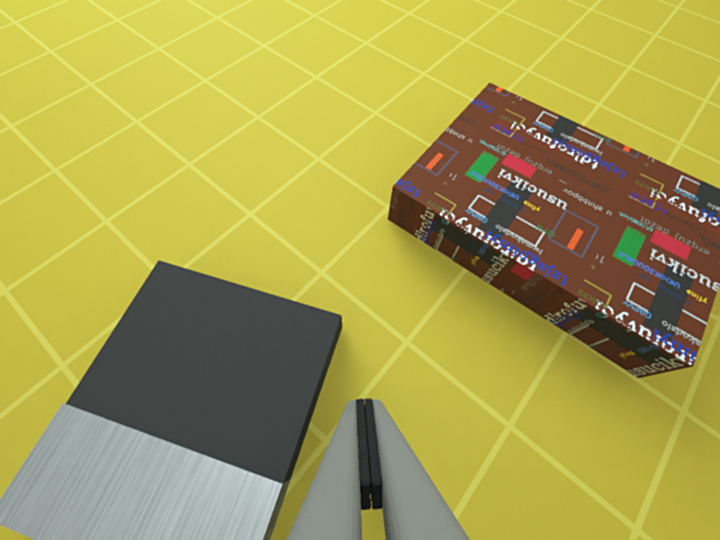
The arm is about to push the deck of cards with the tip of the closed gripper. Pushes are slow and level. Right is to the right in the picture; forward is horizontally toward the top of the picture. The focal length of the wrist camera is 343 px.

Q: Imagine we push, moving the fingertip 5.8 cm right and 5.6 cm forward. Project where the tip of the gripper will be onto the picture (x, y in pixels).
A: (524, 241)

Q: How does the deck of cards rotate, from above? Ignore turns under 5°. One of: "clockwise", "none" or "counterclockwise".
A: none

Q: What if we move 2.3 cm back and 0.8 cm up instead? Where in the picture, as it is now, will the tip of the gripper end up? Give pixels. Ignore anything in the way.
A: (365, 512)
